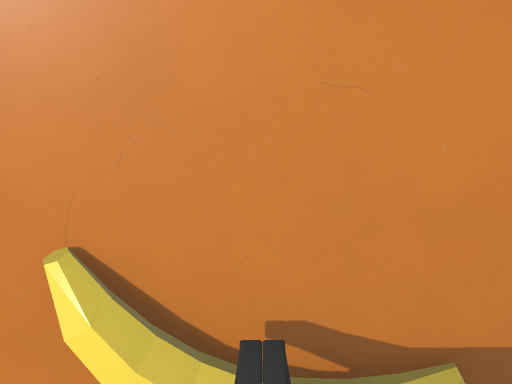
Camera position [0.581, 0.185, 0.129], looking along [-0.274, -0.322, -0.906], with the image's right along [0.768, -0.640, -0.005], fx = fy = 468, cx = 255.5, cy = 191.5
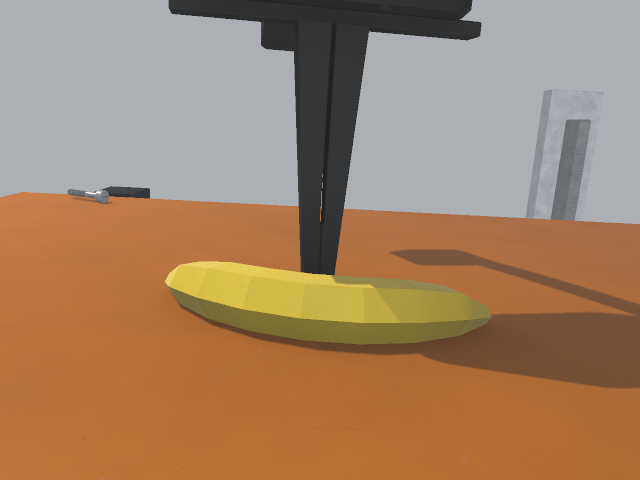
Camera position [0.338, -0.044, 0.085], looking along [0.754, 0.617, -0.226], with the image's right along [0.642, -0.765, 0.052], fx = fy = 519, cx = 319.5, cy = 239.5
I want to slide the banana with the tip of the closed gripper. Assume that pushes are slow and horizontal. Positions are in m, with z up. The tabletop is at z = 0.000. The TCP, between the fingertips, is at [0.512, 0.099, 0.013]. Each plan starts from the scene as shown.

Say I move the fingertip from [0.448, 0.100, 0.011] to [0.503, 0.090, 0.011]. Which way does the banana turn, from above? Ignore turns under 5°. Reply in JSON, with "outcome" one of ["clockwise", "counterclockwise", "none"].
{"outcome": "clockwise"}

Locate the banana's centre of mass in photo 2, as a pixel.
[311, 301]

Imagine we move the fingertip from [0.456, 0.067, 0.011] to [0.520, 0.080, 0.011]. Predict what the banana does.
It slides, and turns counterclockwise by about 35° (seen from above).
